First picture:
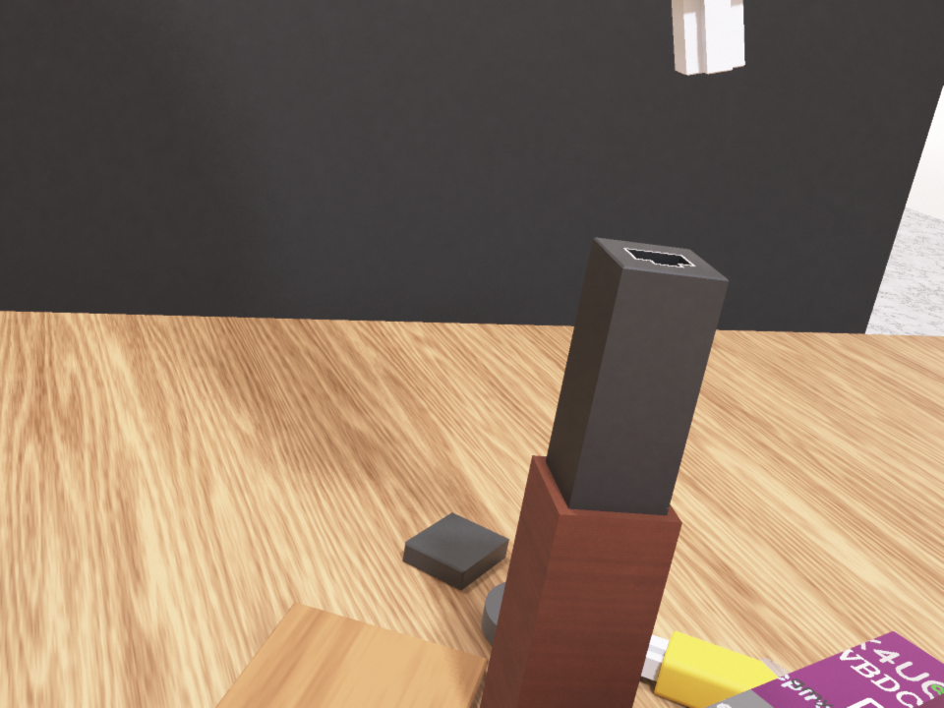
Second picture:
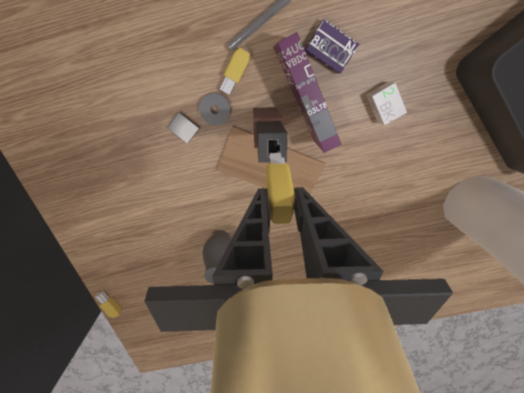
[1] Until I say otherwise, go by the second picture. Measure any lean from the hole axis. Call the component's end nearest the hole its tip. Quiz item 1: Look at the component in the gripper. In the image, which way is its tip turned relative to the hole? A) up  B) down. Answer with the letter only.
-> A

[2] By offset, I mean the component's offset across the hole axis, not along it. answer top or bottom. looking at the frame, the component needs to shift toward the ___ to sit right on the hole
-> bottom

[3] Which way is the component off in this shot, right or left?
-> It's off to the left.

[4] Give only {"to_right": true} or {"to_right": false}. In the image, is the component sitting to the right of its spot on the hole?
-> {"to_right": false}
